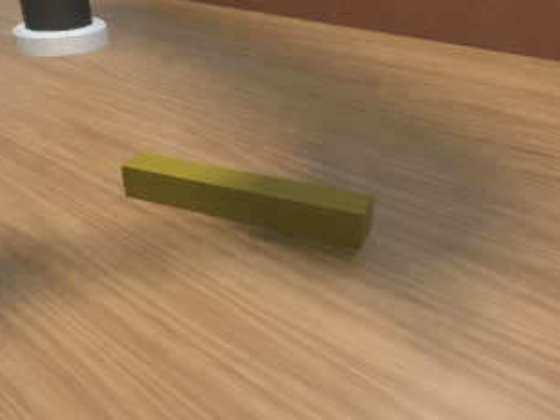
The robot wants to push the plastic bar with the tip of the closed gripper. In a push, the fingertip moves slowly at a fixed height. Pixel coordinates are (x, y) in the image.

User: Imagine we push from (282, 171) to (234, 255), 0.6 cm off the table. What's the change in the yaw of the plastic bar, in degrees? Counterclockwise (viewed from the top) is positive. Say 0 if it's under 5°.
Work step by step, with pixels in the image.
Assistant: In the image, it goes mostly down.
The center of mass is at (241, 196). Projected to the push's height, it's at (241, 201).
The push's line passes right of the center of mass.
Pushing down, right of the center of mass, turns it clockwise.
Answer: -46
